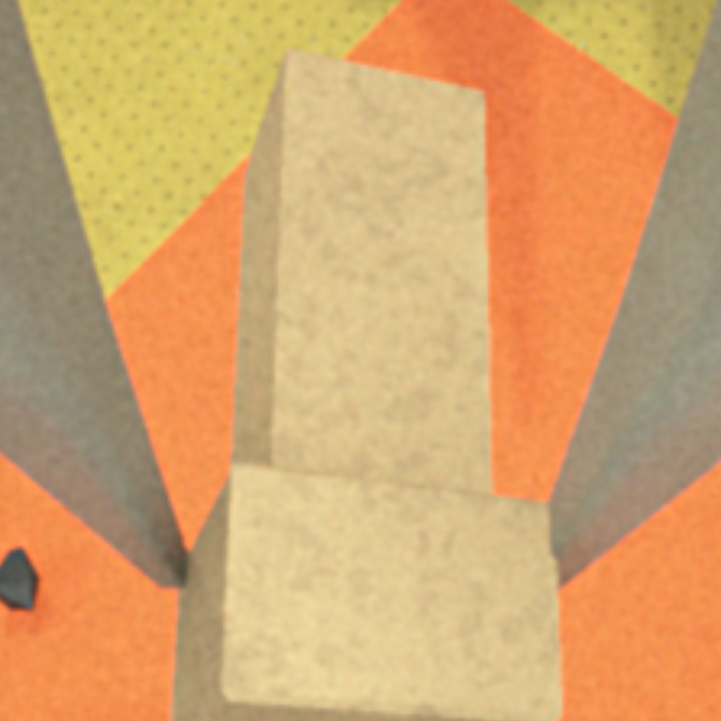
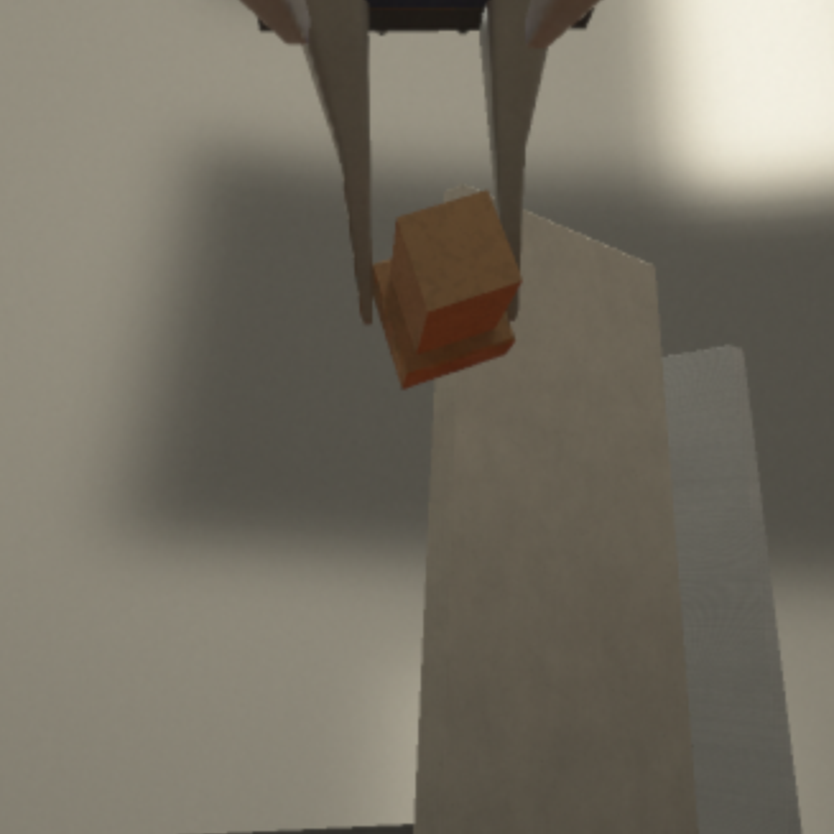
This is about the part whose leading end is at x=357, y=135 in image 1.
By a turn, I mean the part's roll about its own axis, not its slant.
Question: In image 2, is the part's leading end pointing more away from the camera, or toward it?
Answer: Toward

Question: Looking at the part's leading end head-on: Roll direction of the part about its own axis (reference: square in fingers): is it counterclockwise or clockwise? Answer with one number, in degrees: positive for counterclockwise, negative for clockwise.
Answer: 17

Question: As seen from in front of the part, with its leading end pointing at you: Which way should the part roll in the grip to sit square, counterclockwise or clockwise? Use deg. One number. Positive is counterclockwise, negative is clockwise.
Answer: -17

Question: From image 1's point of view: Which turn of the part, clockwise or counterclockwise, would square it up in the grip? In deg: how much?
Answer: Counterclockwise, 17 degrees

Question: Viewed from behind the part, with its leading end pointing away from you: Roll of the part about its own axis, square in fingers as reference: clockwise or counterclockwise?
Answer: Clockwise
